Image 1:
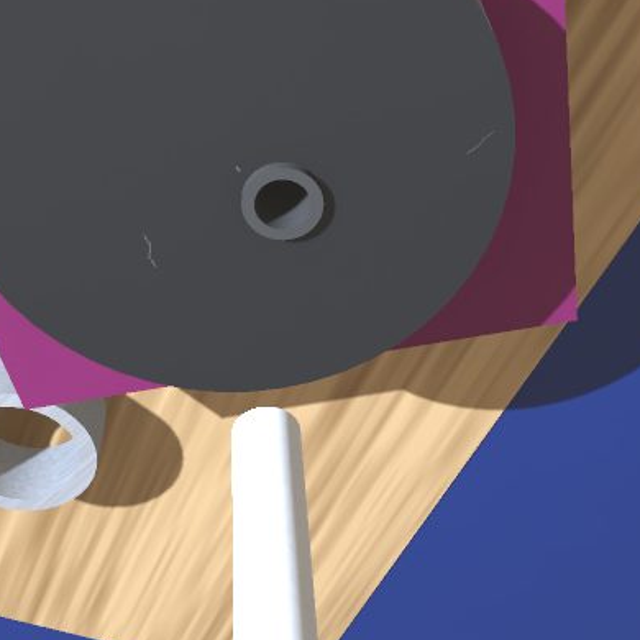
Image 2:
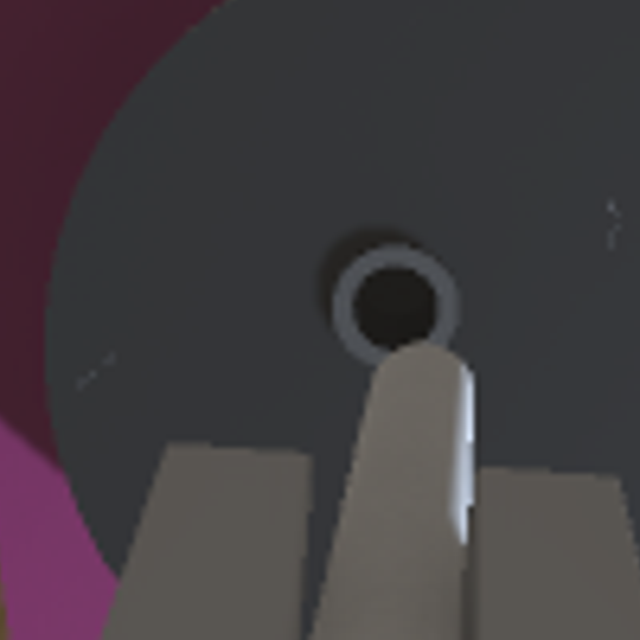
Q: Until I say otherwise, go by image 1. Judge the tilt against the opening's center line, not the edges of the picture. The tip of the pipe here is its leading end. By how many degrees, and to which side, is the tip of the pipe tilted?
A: 2° to the left
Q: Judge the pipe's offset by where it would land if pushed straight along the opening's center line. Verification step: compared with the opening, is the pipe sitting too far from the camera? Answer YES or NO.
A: YES
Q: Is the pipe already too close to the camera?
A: No
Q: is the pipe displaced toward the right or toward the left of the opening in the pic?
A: toward the left
